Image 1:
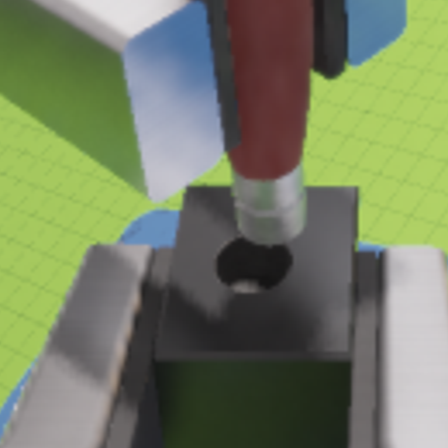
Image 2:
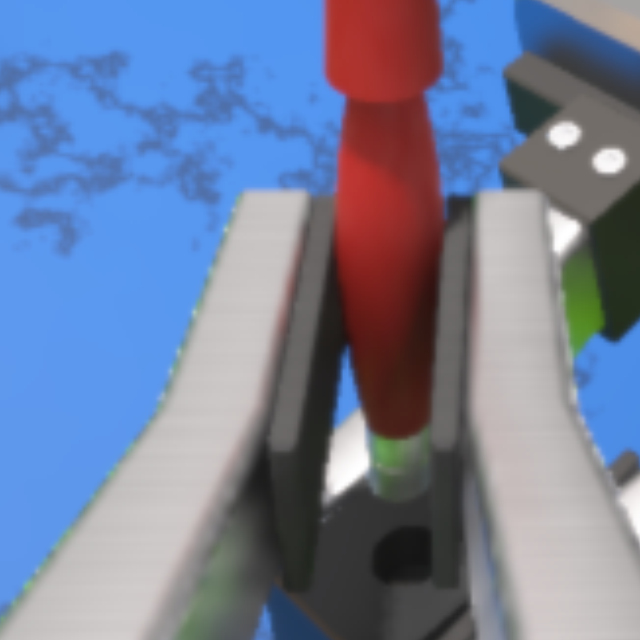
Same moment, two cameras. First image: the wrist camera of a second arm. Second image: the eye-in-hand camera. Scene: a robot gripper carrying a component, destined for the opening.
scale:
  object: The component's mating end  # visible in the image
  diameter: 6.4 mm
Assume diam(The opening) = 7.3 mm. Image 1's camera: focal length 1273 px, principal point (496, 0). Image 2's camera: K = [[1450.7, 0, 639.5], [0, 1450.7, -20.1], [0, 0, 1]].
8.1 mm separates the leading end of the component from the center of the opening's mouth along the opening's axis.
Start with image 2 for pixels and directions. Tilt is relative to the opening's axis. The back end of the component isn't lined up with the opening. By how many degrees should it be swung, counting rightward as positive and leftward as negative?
-3°
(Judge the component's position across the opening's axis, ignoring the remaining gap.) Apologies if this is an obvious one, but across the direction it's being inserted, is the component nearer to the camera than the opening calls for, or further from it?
further
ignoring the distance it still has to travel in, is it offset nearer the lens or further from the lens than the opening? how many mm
further from the lens, 2.9 mm
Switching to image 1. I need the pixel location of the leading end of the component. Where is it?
(272, 219)
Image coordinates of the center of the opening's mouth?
(253, 261)
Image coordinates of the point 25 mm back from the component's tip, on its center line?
(251, 14)
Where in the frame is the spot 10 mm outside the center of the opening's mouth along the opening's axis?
(249, 189)
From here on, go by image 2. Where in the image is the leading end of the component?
(400, 476)
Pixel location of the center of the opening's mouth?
(406, 555)
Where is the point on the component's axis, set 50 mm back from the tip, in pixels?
(384, 59)
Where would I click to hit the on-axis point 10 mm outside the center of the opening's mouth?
(398, 487)
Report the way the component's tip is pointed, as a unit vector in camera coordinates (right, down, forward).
[-0.06, 0.86, 0.51]
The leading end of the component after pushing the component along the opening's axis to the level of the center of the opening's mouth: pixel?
(407, 530)
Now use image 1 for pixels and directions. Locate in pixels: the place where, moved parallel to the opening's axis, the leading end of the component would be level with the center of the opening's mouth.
(274, 277)
